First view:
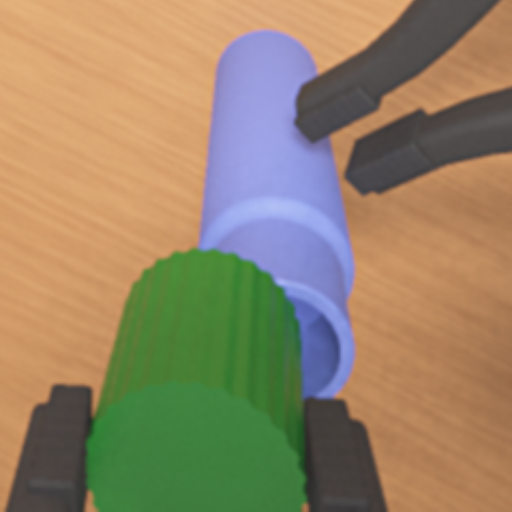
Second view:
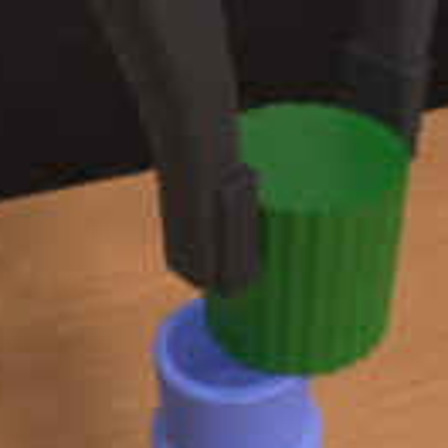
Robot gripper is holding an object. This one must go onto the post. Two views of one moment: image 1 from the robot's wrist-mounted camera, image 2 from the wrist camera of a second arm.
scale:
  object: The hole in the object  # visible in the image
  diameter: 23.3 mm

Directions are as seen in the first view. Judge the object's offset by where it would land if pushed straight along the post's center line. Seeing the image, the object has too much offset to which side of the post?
The left

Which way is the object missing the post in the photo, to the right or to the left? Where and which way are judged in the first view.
It's missing it to the left.

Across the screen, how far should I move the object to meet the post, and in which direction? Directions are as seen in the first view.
10 mm to the right

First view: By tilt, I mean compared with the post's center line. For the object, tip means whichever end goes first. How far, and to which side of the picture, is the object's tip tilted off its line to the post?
2° to the right

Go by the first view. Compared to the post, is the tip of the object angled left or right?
Right.

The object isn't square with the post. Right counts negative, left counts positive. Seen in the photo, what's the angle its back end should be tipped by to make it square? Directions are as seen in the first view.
-2°

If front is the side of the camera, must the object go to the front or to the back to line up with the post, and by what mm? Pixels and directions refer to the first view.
To the back, 3 mm.

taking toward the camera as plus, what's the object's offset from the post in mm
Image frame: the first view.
+3 mm

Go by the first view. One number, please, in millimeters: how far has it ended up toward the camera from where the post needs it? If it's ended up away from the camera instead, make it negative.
+3 mm
